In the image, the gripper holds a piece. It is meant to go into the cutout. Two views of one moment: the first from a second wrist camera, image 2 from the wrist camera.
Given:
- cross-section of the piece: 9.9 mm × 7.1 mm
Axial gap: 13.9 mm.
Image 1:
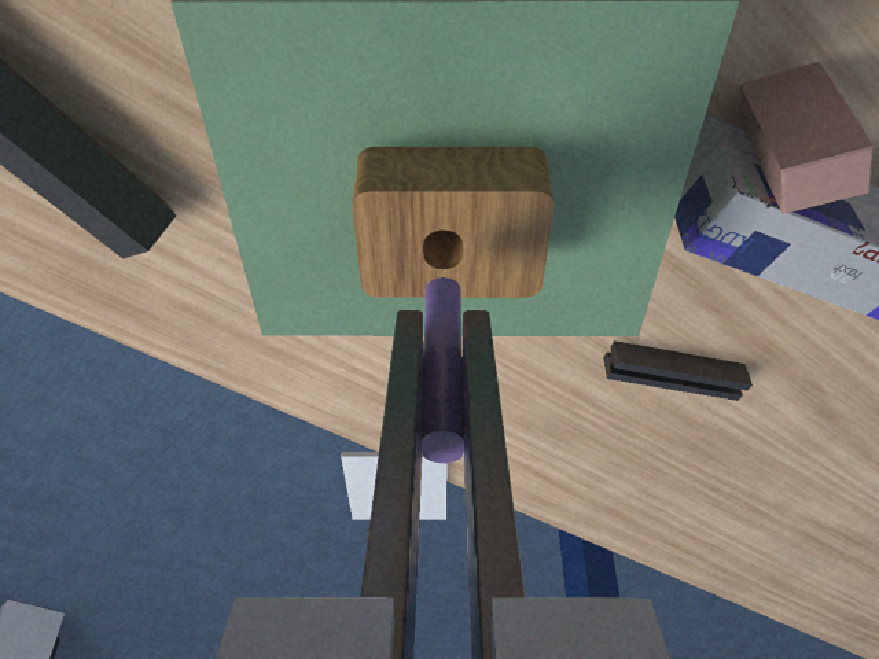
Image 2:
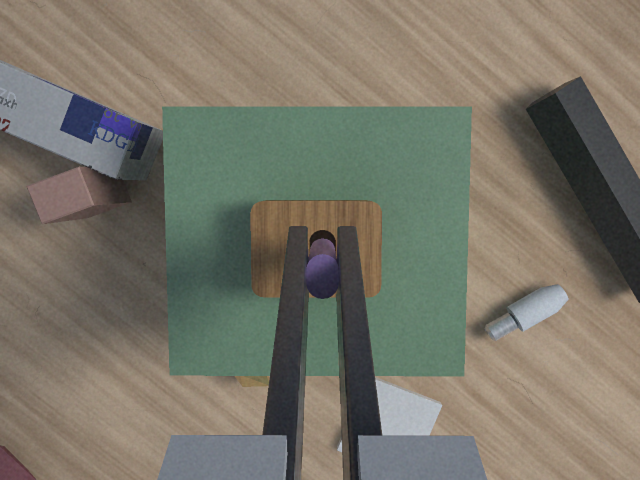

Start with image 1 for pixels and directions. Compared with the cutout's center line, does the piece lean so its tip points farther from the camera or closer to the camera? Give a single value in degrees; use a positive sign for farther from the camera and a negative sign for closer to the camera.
0
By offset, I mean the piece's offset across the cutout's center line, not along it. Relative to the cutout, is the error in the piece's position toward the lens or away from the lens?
Toward the lens
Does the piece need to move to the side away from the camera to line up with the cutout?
Yes
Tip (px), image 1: [443, 295]
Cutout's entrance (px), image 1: [443, 250]
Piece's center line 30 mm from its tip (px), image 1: [442, 420]
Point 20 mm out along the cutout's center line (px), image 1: [443, 320]
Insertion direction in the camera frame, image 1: [0.00, -0.75, 0.66]
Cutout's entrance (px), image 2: [322, 248]
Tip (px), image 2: [322, 255]
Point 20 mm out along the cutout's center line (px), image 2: [322, 256]
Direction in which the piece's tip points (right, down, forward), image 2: [0.00, -0.10, 1.00]
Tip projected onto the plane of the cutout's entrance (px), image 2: [322, 250]
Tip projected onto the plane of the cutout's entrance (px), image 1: [443, 247]
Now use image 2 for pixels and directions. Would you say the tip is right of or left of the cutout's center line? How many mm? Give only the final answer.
0 mm
